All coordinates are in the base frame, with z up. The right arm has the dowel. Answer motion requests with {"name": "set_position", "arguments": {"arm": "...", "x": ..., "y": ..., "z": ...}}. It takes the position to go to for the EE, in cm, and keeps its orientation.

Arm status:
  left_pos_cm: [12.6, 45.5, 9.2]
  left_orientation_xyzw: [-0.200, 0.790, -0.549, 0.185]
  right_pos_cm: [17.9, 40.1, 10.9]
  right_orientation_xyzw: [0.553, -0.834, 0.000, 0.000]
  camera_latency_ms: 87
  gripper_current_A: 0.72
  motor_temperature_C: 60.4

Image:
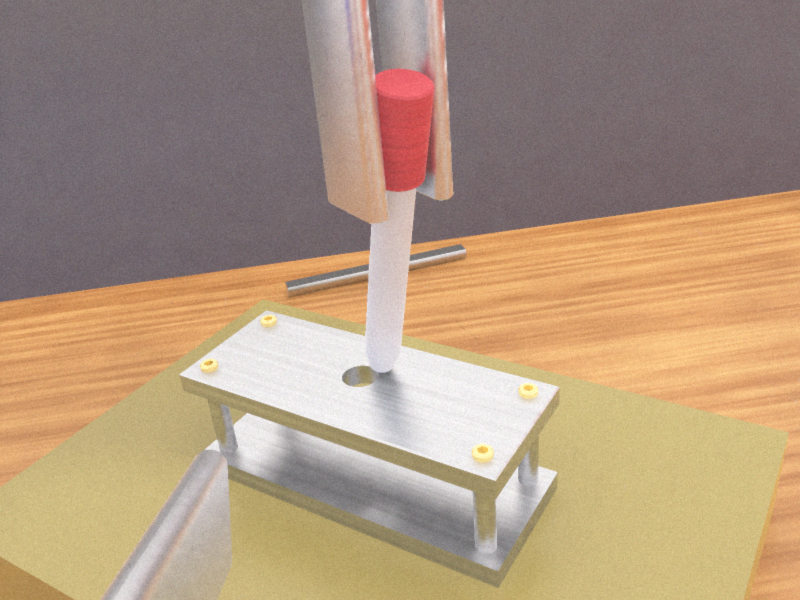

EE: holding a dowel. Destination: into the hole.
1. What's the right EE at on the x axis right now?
17.9 cm
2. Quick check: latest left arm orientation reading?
[-0.200, 0.790, -0.549, 0.185]
